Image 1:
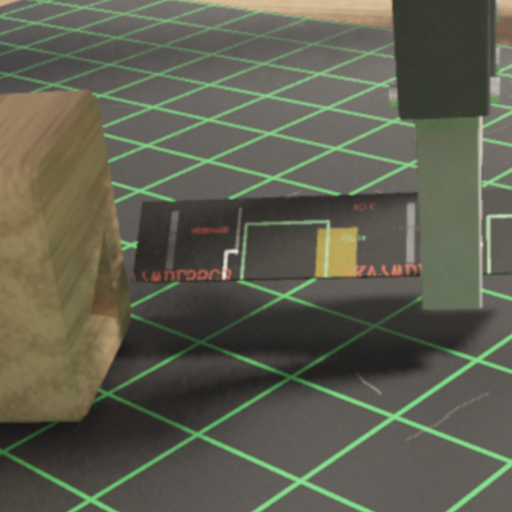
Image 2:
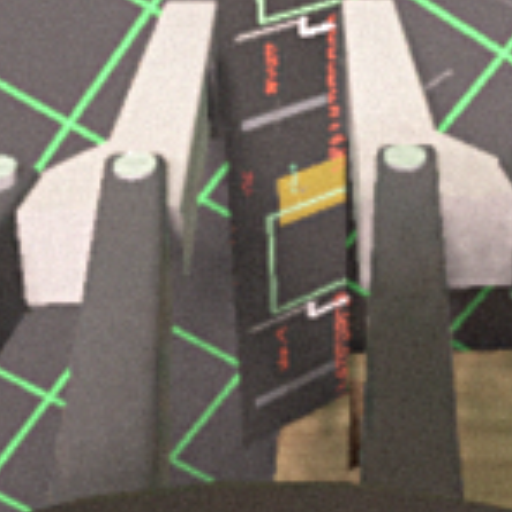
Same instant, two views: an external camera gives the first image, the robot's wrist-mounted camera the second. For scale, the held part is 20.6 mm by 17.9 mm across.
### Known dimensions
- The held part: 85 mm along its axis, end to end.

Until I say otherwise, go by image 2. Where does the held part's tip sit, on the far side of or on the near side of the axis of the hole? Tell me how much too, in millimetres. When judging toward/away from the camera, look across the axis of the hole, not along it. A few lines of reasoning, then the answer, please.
Image 2: tip at (280, 398), hole at (383, 420)
Image 1: tip at (143, 255), hole at (104, 287)
Let g be the gap along the axis, d the offset away from image 2's camera, and s the offset to the right in image 2
s ≈ -17.9 mm
In image 2 it looks 3.6 mm out along the axis: 0.71 g + 0.71 d + 0.04 s = 3.6
In image 1 it looks -6.9 mm across the axis (down is positive): 0.88 d + 0.48 s = -6.9
Solving: g = 4.2 mm, d = 1.9 mm
So: Far side, 1.9 mm
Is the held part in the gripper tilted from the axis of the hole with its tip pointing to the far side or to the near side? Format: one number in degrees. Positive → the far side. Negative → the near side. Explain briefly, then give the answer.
Tip at (280, 398)
50 mm back along its center line: (269, 149)
If it were straight, that would be at (267, 149)
The difference has a component of 0.2 px to the near side
At about 3.42 px/mm, that's 0.2 / 3.42 = 0.1 mm
Its rear end leans asin(0.1 / 50) = 0° that way
So: 0
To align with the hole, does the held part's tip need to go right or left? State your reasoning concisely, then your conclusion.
Tip at (280, 398), hole at (383, 420)
Gap along the axis ≈ 4.3 mm
Pushed straight in, it lands at (281, 418)
Its miss has a component of 102.6 px left
Scale that way ≈ 5.73 px/mm
Offset = 102.6 / 5.73 = 17.9 mm
So: Right
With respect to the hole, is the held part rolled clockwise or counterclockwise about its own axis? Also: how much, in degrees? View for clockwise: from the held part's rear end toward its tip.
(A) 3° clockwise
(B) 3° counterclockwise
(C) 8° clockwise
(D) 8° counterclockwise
B
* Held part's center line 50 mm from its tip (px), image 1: (367, 249)
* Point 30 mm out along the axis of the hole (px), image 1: (244, 283)
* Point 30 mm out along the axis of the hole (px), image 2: (382, 277)
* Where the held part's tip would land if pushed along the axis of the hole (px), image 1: (124, 255)
